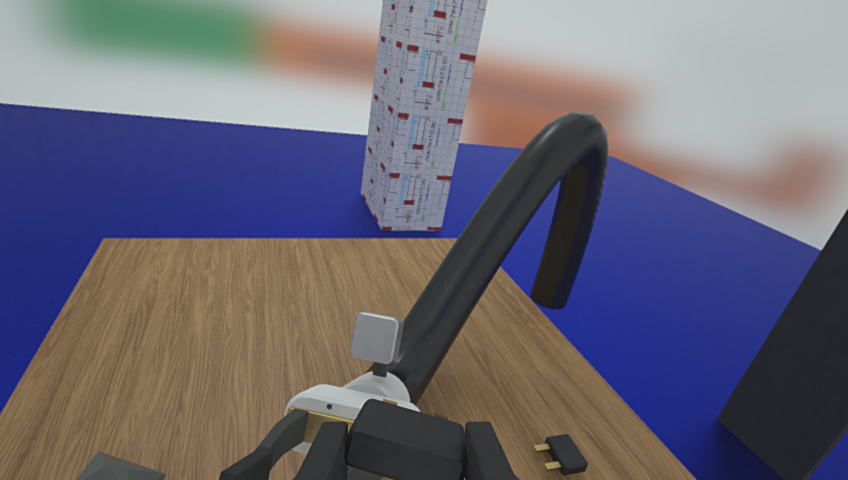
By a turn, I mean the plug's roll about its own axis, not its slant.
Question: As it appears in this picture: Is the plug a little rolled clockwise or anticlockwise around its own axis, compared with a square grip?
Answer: clockwise
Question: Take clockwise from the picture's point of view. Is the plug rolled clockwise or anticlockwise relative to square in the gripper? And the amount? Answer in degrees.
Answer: clockwise, 14.3 deg
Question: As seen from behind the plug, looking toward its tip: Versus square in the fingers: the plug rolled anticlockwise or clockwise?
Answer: clockwise
